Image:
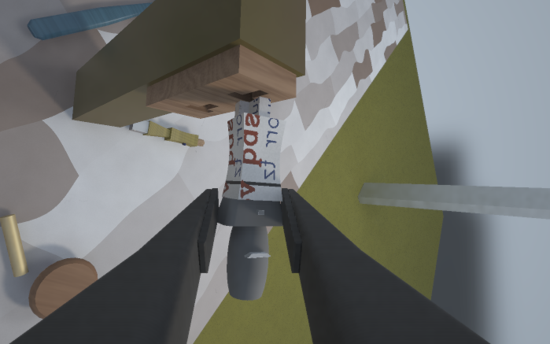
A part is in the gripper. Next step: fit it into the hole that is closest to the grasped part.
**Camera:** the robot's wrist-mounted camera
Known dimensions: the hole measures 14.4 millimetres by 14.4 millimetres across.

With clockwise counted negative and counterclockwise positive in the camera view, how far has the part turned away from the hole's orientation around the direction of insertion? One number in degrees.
+20°

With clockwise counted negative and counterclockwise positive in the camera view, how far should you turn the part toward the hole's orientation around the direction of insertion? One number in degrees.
-20°

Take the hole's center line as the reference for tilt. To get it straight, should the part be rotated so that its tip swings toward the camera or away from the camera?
Toward the camera

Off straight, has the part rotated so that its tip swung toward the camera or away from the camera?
Away from the camera

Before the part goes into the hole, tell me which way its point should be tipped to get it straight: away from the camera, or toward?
Toward

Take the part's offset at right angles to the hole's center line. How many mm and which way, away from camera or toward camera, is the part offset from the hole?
2 mm away from the camera.

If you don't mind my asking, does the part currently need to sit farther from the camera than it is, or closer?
closer

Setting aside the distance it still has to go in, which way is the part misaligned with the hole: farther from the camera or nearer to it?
Farther

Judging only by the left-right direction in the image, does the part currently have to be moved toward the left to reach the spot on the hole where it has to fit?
Yes

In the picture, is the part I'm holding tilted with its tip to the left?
No

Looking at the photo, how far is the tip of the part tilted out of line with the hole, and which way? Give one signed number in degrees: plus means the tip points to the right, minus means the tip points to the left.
2°
